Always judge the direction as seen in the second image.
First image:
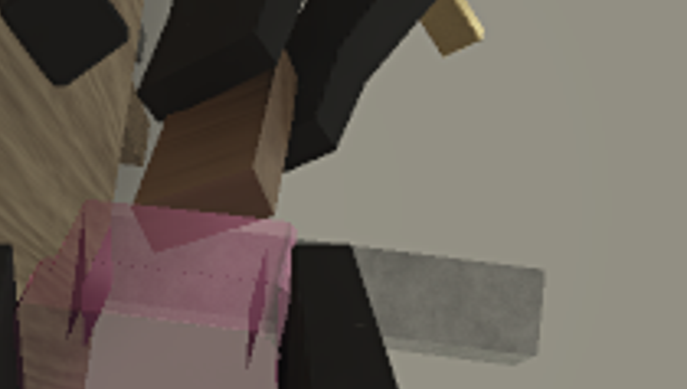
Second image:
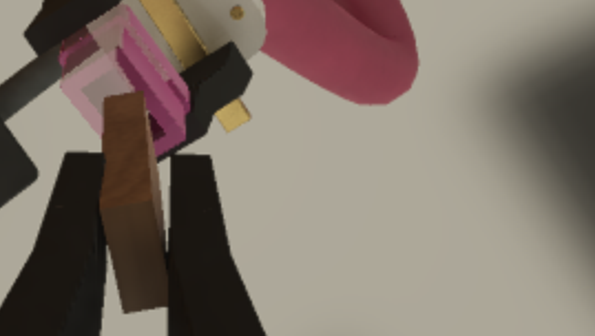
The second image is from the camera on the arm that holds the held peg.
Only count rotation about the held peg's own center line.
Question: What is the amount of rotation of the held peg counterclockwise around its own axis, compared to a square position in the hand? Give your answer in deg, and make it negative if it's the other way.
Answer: 11
